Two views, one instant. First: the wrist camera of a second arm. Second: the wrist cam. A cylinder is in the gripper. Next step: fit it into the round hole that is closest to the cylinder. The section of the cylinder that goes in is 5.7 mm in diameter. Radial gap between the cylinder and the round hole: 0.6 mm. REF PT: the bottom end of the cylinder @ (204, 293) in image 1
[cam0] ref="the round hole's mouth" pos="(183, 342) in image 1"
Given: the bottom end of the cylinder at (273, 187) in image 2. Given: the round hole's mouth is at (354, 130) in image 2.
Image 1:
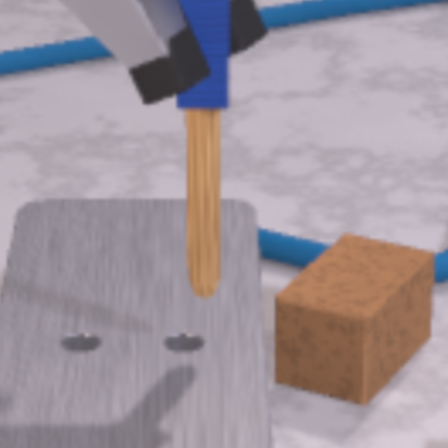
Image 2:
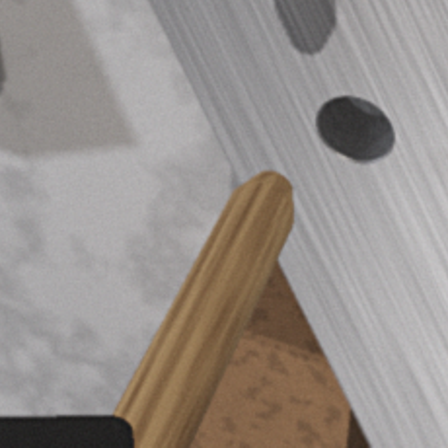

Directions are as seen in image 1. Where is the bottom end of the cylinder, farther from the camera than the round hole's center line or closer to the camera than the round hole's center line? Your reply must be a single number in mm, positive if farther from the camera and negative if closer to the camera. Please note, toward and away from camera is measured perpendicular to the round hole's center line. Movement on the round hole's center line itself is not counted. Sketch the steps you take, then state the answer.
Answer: Image 1: tip at (204, 293), round hole at (183, 342)
Image 2: tip at (273, 187), round hole at (354, 130)
Let g be the gap along the axis, d the offset away from image 1's camera, and s the offset to the right in image 1
s ≈ 3.7 mm
In image 1 it looks 8.5 mm out along the axis: 0.88 g + 0.48 d = 8.5
In image 2 it looks -4.0 mm across the axis (right is positive): 0.69 d - 0.72 s = -4.0
Solving: g = 10.7 mm, d = -1.9 mm
=> -1.9
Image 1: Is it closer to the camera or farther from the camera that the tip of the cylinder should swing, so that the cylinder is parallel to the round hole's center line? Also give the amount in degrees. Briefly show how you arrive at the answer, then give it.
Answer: If it were straight, the cylinder would be seen about 63° from end-on
It's seen about 64° from end-on
Its back end leans 64 - 63 = 1° farther from the camera, so its tip points closer to the camera
=> 1° farther
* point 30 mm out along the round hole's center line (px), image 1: (182, 188)
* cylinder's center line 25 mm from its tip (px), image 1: (203, 160)
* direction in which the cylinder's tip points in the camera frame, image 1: [0.05, 0.91, 0.40]
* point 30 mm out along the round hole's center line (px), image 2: (246, 357)
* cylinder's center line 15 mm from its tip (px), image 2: (214, 304)
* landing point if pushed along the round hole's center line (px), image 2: (310, 117)
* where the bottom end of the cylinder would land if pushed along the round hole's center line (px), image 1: (204, 347)
